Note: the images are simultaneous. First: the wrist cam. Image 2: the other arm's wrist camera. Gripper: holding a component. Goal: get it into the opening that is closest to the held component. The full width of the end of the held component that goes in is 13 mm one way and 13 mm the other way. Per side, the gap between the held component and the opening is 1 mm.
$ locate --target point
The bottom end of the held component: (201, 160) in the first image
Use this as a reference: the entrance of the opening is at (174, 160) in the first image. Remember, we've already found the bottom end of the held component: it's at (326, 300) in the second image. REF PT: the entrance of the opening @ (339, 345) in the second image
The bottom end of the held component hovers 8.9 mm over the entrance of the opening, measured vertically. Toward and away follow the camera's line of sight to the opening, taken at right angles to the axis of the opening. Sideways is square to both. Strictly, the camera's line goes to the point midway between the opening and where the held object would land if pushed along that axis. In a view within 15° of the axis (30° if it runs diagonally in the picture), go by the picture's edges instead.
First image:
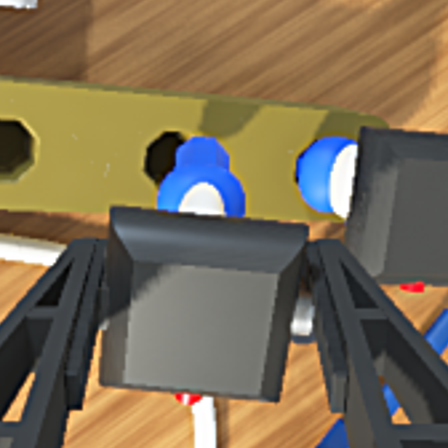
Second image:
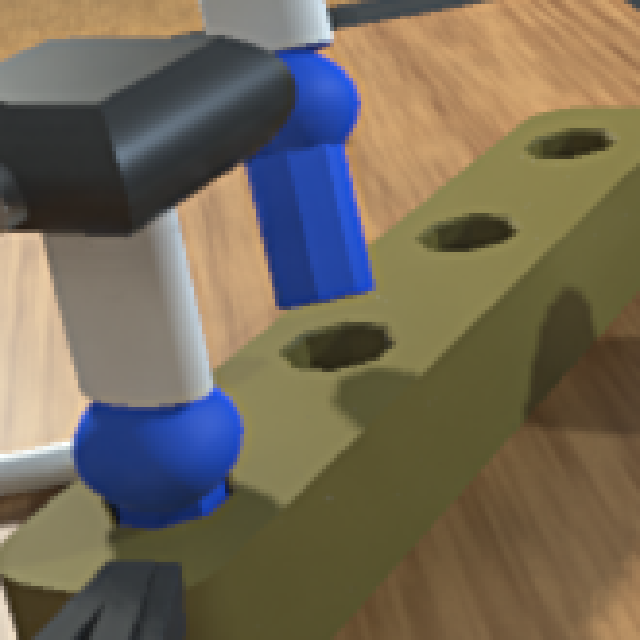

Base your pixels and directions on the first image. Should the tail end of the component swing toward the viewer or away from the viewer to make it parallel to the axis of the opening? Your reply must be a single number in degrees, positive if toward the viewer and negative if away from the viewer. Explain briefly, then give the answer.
Leading end at (201, 160)
50 mm back along its center line: (200, 260)
If it were straight, that would be at (287, 206)
The difference has a component of 40.6 px toward the viewer
At about 4.55 px/mm, that's 40.6 / 4.55 = 8.9 mm
Its tail end leans asin(8.9 / 50) = 10° that way, so its leading end points away from the viewer
=> -10
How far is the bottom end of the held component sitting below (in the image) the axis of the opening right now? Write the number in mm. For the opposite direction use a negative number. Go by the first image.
-3.5
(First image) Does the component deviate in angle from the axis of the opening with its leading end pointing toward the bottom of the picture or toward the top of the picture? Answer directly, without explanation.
up
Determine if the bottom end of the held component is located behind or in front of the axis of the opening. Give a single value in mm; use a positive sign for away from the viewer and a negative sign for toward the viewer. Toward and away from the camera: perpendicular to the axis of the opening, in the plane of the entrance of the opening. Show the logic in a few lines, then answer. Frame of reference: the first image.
The first image: leading end at (201, 160), opening at (174, 160)
The second image: leading end at (326, 300), opening at (339, 345)
Let g be the gap along the axis, d the offset away from the first image's camera, and s the offset downward in the first image
s ≈ -3.5 mm
In the first image it looks 5.9 mm out along the axis: 0.36 g + 0.93 d + 0.02 s = 5.9
In the second image it looks 6.4 mm out along the axis: 0.92 g - 0.21 d + 0.33 s = 6.4
Solving: g = 8.9 mm, d = 3.0 mm
=> 3.0
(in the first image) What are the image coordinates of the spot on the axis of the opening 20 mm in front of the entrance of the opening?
(200, 175)
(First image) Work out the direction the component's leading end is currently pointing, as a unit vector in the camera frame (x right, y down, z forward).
[0.01, -0.38, 0.92]
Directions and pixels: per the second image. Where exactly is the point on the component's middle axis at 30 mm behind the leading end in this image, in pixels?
(279, 87)
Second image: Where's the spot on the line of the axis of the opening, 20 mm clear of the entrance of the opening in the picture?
(315, 214)
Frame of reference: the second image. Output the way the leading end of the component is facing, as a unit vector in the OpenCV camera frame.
[0.21, 0.98, 0.02]
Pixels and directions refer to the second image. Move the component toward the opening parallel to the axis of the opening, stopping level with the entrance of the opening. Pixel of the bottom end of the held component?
(336, 359)
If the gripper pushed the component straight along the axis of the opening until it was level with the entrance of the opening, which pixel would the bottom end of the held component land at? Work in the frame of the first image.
(190, 154)
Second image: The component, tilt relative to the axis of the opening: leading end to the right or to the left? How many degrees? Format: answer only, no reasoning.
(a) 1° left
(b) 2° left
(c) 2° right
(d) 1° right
c
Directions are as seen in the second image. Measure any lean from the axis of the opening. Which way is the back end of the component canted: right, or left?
It's canted left.
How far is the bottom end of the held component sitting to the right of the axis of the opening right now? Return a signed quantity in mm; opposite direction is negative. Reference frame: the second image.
-0.6
